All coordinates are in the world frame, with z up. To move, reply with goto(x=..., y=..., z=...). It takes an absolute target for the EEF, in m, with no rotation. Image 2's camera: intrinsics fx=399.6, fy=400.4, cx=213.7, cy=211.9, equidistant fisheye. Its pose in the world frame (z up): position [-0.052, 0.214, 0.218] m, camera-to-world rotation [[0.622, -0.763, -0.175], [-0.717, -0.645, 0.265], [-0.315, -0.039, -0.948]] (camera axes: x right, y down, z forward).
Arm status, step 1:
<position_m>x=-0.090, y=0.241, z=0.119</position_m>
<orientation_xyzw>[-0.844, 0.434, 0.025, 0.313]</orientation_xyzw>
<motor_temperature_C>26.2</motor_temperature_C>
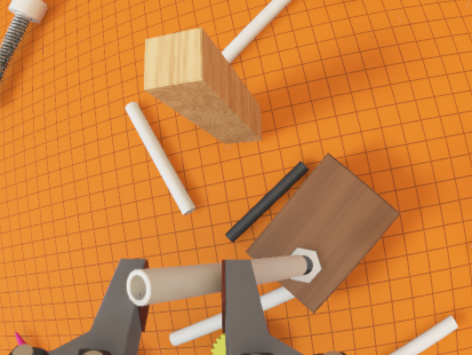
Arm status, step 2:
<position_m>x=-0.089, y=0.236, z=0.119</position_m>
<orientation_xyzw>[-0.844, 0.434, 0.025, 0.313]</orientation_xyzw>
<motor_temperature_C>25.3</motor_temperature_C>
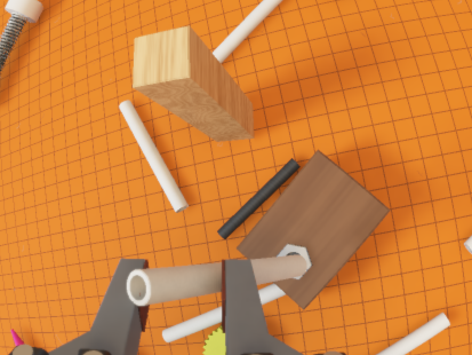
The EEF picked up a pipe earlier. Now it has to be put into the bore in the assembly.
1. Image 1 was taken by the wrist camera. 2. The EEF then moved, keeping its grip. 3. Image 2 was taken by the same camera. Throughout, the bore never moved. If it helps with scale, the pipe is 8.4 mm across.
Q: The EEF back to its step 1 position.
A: goto(x=-0.090, y=0.241, z=0.119)
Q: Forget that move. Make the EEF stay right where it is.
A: goto(x=-0.089, y=0.236, z=0.119)
